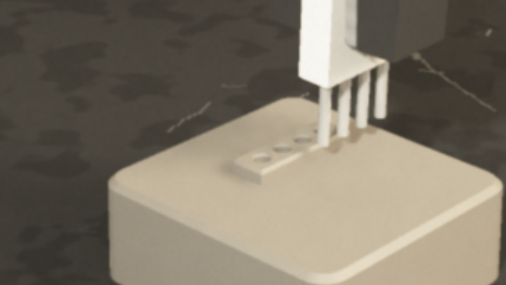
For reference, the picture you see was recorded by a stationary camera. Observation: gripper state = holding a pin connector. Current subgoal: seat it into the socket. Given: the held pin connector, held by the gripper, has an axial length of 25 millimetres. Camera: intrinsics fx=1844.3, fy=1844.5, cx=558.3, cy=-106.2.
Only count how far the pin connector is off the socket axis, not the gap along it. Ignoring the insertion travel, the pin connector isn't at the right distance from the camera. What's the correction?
Bring it closer to the camera.

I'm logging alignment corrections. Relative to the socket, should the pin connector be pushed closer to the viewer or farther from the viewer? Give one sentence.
It should be pushed closer to the viewer.

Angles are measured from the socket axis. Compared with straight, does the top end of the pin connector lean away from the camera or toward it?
toward

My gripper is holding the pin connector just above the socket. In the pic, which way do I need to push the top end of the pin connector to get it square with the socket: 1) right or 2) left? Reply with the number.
2

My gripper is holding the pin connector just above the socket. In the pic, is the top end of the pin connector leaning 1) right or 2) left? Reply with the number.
1

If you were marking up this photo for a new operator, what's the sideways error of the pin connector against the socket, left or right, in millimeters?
Right, 7.2 mm
